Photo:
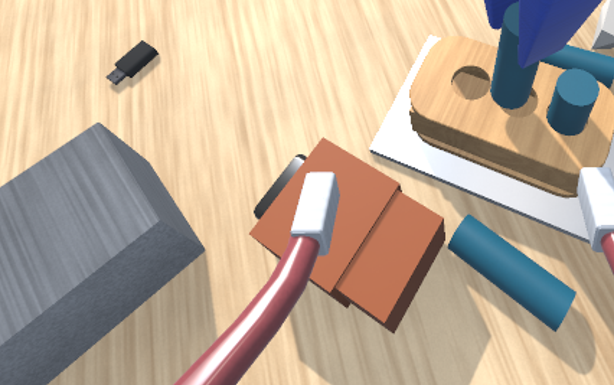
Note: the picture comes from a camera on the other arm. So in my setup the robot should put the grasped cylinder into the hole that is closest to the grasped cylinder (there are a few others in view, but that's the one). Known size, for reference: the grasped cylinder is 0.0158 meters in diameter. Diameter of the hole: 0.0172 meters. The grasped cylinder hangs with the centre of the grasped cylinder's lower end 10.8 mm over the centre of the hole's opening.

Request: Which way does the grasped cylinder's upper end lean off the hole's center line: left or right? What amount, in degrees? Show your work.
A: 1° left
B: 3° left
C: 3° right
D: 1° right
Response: Tip at [509, 91]
20 mm back along its center line: [516, 65]
If it were straight, that would be at [513, 65]
The difference has a component of 2.4 px right
At about 2.7 px/mm, that's 2.4 / 2.7 = 0.9 mm
Its upper end leans asin(0.9 / 20) = 3° that way, so its tip points left
Final answer: C
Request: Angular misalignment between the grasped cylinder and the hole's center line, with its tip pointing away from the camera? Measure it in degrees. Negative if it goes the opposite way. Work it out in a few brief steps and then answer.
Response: If it were straight, the grasped cylinder would be seen about 29° from end-on
It's seen about 30° from end-on
Its upper end leans 30 - 29 = 1° away from the camera, so its tip points towards the camera
Final answer: -1
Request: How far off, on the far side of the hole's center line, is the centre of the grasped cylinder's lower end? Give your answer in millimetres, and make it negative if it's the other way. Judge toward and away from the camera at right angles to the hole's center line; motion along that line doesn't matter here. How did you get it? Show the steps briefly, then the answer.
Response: Tip at [509, 91], hole at [517, 98]
Gap along the axis ≈ 10.8 mm
Pushed straight in, it lands at [507, 104]
Its miss has a component of 7.0 px towards the camera
Scale that way ≈ 2.1 px/mm
Offset = 7.0 / 2.1 = 3.3 mm
Final answer: -3.3
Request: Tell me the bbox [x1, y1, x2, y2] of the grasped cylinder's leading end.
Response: [490, 74, 529, 109]
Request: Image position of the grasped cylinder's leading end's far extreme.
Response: [512, 75]
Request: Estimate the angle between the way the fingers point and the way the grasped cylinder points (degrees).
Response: 3°
